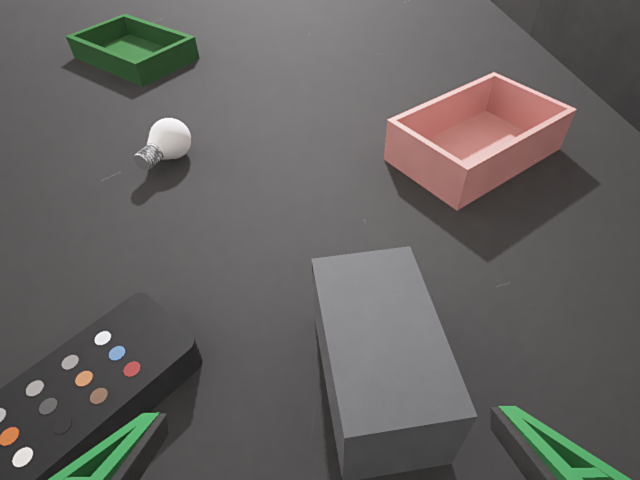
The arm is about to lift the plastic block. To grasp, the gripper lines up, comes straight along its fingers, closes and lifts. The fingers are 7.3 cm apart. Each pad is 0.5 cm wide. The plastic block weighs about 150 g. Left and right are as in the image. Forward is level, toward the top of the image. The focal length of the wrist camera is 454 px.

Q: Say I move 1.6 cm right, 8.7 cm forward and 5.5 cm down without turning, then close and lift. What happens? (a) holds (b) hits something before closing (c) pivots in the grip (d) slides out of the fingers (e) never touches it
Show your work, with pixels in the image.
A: Open fingertips: (280, 278) and (444, 274)
Their height above the table: 4.1 cm
Way in: clear.
The fingers overlap it by 1.2 cm from their tips.
Width at the pads: 4.7 cm
Once gripped, the pads press on it about 10° from head-on.
Weight: about 150 g
Center of mass: (378, 356)
The pads can hold that.
Answer: a

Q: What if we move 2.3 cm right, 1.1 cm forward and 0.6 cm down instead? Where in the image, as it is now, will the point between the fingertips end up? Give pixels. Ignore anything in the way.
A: (419, 387)

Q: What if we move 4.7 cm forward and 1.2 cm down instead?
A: (327, 288)

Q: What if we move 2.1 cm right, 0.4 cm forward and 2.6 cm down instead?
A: (405, 443)
